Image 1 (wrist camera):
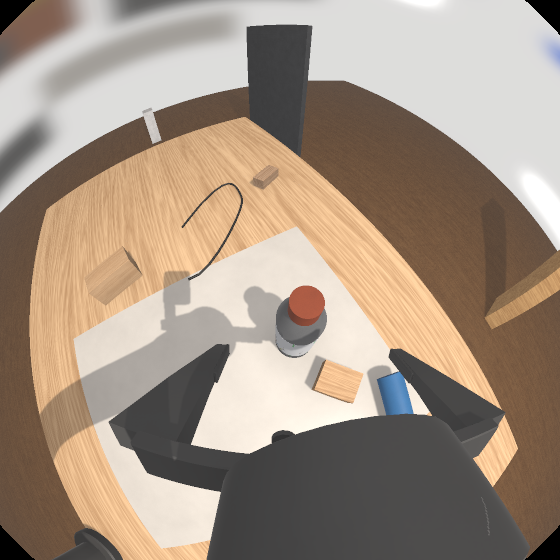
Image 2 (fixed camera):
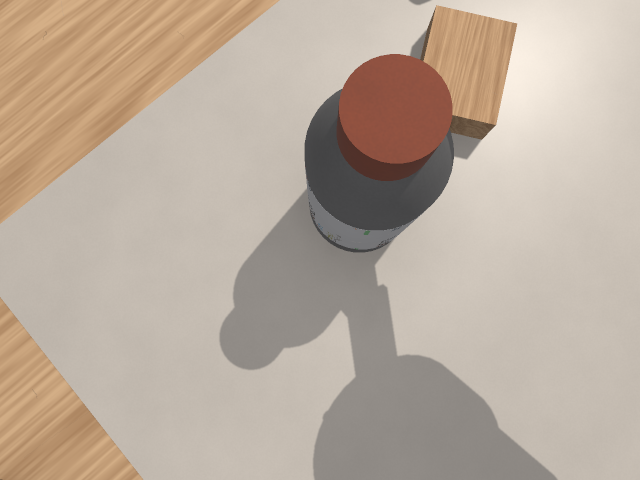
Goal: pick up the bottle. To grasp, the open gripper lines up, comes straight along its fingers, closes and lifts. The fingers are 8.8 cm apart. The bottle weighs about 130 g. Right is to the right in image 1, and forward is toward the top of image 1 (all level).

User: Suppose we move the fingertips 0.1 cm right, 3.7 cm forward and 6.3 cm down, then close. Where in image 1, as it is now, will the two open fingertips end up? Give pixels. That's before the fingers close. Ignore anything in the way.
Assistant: (247, 320) and (351, 324)

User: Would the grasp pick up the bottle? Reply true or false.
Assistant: false

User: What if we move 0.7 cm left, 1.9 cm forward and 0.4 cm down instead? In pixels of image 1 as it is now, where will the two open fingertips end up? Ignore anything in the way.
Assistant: (222, 317) and (372, 323)

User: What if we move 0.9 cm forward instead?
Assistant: (230, 333) and (387, 338)

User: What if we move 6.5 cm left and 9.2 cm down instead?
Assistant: (180, 363) and (273, 373)

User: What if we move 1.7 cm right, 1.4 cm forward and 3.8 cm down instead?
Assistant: (264, 340) and (383, 342)
